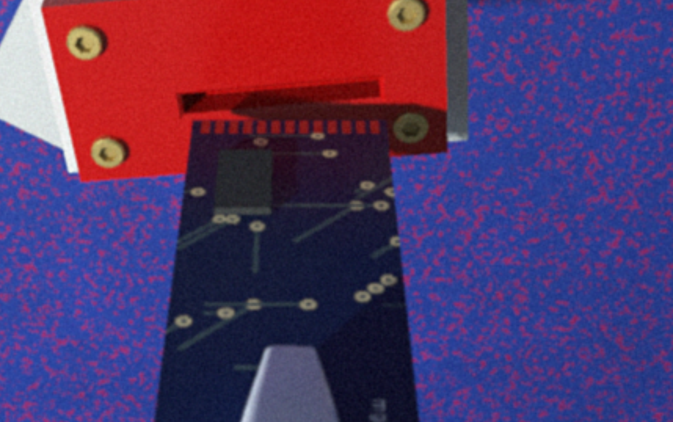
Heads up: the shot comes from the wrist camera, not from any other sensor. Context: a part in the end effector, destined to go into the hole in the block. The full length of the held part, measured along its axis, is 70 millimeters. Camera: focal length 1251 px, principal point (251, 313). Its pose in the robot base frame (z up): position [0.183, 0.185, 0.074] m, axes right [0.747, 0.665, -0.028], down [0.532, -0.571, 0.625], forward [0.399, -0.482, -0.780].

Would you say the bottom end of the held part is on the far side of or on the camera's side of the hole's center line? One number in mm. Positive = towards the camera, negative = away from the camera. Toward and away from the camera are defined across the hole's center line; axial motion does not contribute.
-0.4
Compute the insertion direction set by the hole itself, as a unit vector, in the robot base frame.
[0.00, 0.00, -1.00]
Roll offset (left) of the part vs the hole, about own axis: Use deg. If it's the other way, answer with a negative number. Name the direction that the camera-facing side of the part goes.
-5.5
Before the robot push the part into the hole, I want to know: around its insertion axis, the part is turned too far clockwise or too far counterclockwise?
Too far clockwise
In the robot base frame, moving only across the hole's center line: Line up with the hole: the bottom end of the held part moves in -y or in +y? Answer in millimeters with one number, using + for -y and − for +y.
+0.6
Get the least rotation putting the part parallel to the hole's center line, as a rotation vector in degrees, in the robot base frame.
[0, 0, 0]
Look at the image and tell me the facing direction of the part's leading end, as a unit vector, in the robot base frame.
[0.00, 0.00, -1.00]
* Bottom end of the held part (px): (289, 124)
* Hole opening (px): (280, 97)
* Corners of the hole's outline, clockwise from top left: (180, 96), (379, 78), (380, 99), (183, 116)
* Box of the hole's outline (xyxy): [180, 78, 380, 116]
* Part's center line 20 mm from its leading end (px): (288, 201)
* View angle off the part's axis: 30.1°
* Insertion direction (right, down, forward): [0.03, -0.63, 0.78]
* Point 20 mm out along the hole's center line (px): (278, 170)
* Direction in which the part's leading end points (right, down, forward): [0.03, -0.63, 0.78]
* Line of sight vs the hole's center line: 28.9°
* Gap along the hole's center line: 7.1 mm
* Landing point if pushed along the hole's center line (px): (289, 100)
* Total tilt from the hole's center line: 0.0°
